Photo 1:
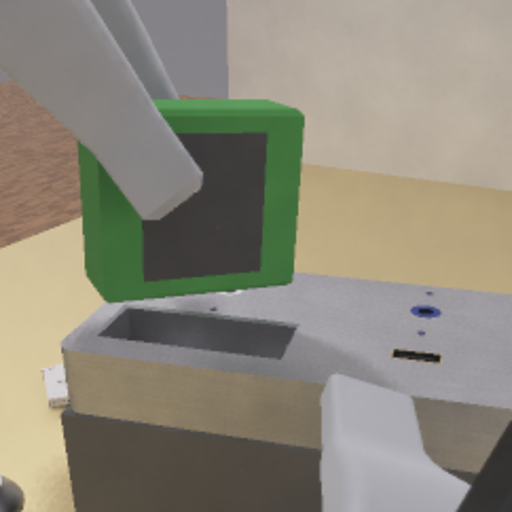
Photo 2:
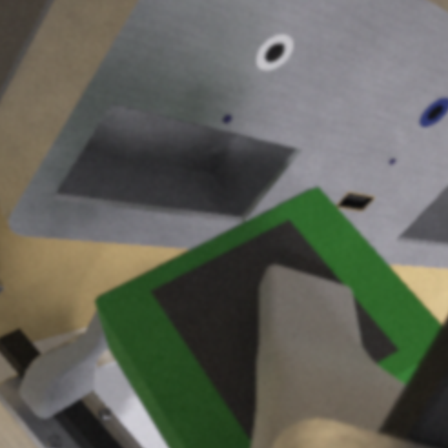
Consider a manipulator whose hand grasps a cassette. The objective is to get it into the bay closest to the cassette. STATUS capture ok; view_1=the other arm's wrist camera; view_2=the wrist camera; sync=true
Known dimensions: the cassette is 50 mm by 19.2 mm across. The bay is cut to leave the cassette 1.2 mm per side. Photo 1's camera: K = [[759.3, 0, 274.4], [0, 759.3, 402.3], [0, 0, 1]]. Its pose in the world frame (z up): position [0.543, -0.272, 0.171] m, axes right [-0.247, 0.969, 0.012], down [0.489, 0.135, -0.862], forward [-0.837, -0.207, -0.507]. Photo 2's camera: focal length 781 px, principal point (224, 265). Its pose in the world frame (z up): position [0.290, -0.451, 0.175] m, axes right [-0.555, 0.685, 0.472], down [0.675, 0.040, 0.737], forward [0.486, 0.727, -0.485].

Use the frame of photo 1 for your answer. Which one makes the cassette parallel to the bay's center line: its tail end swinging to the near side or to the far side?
near side

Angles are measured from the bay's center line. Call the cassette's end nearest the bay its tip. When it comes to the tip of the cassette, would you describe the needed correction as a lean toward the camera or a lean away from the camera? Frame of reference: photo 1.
Away

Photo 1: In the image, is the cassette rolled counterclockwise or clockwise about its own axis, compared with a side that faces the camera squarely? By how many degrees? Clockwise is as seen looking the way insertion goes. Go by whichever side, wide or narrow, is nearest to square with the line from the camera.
20 deg counterclockwise

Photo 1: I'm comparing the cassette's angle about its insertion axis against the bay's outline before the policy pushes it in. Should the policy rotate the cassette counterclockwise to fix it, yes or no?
No.

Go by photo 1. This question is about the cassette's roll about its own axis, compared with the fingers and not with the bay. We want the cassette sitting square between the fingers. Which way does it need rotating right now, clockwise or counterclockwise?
It needs rotating clockwise, by 29°.

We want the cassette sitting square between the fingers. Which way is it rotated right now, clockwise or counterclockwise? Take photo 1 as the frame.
Right now it's rotated counterclockwise, by 29°.

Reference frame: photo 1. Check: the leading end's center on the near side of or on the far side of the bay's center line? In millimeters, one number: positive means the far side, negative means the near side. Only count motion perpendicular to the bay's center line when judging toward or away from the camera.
-9

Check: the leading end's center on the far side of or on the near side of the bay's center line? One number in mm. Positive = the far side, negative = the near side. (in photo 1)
-9
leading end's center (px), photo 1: (190, 283)
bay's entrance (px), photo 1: (197, 329)
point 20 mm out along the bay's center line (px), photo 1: (195, 261)
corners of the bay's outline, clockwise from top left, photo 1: (95, 334), (127, 304), (296, 324), (278, 357)
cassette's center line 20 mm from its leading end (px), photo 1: (191, 206)
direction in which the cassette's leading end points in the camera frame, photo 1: [-0.06, 0.88, 0.47]
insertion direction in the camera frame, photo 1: [-0.01, 0.86, 0.51]
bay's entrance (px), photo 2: (187, 172)
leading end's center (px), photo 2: (209, 263)
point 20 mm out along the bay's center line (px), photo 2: (234, 242)
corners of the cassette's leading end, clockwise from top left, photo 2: (98, 295), (308, 188), (303, 237), (110, 338)
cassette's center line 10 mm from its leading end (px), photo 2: (236, 299)
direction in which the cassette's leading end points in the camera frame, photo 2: [-0.52, -0.70, 0.49]
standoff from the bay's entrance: 17 mm
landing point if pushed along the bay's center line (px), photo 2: (171, 203)
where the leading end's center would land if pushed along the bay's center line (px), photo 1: (193, 343)
